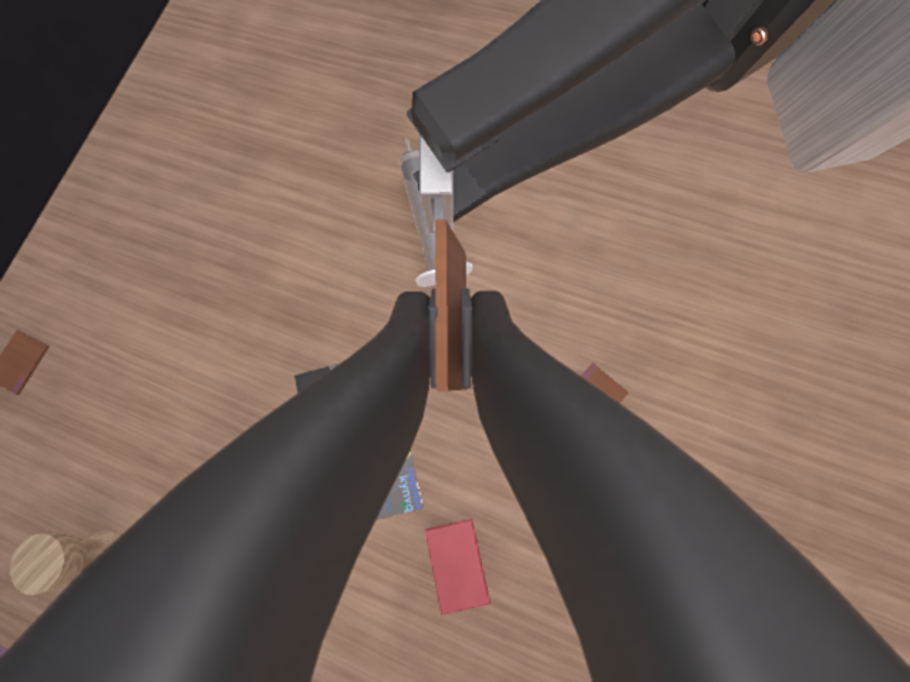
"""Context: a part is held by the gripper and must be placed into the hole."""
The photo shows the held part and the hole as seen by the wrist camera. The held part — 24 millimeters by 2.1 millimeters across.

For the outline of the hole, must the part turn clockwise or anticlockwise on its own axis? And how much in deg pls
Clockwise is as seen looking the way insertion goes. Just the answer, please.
10 deg clockwise

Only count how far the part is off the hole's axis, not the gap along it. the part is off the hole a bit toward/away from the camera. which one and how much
toward, 19.6 mm

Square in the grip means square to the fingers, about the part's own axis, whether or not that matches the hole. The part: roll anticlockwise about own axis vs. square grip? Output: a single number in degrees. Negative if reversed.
10

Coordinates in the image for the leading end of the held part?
[452, 237]

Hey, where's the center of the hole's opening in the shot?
[438, 215]

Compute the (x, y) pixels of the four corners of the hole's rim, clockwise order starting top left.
[430, 197], [442, 197], [444, 230], [434, 230]

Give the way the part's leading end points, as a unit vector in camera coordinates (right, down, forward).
[-0.01, -1.00, 0.09]

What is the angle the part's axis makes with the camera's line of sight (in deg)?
74

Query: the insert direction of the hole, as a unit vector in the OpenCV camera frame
[-0.01, -1.00, 0.09]

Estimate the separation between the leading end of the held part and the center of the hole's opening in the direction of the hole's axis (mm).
11.3

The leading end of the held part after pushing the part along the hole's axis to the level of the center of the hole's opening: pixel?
[451, 185]

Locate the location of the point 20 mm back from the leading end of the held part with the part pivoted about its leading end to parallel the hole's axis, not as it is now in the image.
[453, 332]
